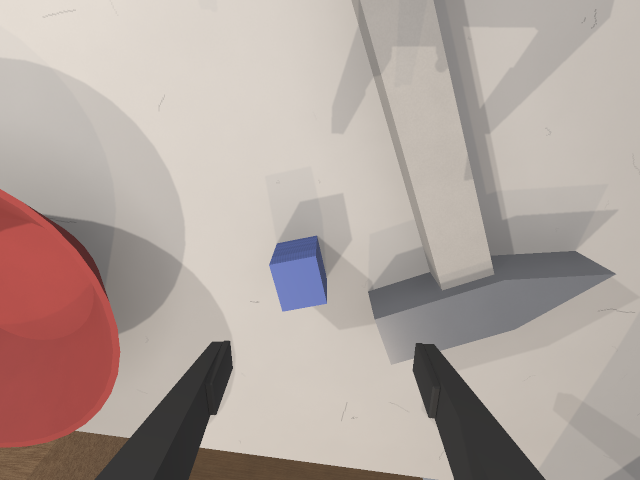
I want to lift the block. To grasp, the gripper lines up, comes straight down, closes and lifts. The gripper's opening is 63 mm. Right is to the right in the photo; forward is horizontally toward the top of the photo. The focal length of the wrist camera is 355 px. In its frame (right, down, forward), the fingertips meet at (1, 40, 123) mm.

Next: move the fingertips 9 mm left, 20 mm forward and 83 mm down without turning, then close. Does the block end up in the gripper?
No
